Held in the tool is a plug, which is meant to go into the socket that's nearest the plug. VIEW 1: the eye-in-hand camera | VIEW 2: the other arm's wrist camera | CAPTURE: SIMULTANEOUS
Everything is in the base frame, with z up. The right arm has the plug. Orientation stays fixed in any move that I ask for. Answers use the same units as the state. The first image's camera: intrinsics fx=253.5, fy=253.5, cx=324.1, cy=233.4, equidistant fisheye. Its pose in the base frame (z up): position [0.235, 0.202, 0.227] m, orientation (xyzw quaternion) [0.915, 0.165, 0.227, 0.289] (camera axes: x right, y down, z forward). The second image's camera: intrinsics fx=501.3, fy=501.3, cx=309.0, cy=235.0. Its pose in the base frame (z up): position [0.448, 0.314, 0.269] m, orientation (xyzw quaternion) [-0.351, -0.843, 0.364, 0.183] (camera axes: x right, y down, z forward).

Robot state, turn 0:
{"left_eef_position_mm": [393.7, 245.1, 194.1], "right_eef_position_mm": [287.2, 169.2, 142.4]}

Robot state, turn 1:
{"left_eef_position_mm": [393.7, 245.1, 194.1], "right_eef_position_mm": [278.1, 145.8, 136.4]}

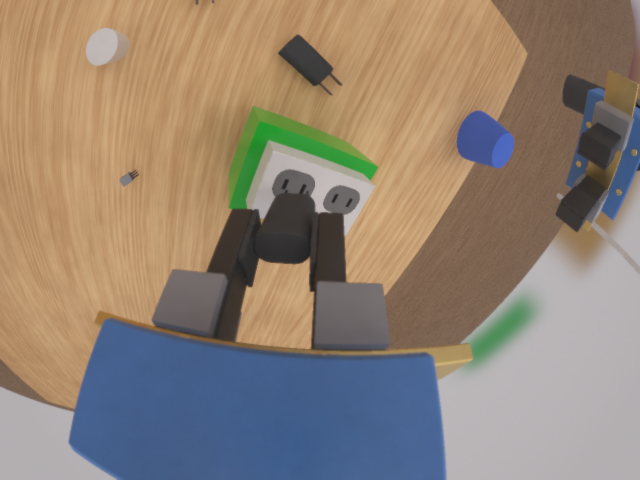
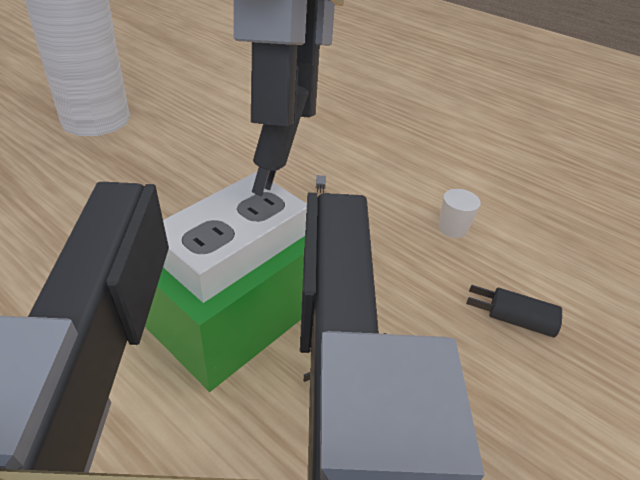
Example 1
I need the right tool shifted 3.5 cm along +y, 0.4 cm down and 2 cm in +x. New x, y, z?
[298.1, 180.8, 132.4]
